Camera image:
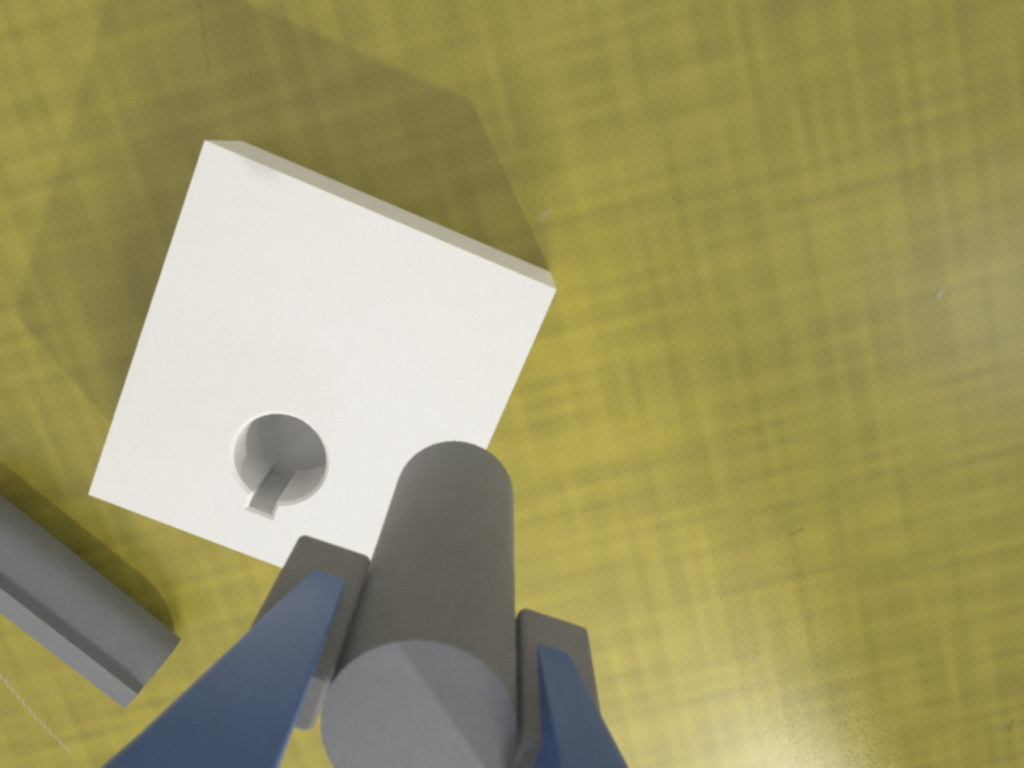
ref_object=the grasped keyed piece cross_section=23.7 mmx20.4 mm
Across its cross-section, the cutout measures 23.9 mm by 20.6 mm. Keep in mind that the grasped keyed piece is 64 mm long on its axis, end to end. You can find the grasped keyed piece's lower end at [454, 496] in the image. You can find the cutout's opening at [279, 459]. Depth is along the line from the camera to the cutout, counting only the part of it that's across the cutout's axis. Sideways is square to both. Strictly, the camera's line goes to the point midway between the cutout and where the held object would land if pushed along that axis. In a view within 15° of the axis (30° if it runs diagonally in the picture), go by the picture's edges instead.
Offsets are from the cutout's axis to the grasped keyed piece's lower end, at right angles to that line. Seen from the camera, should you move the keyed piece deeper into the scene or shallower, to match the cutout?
Deeper
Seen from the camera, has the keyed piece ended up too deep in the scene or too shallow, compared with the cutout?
Too shallow
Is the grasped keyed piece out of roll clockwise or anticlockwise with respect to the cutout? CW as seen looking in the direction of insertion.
Anticlockwise
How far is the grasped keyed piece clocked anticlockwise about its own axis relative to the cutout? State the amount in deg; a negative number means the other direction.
3
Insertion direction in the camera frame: [0.00, -0.25, 0.97]
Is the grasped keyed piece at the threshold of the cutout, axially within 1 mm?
No
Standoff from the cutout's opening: 43.4 mm
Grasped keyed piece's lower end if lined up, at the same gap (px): [218, 541]
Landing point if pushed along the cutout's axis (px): [466, 422]
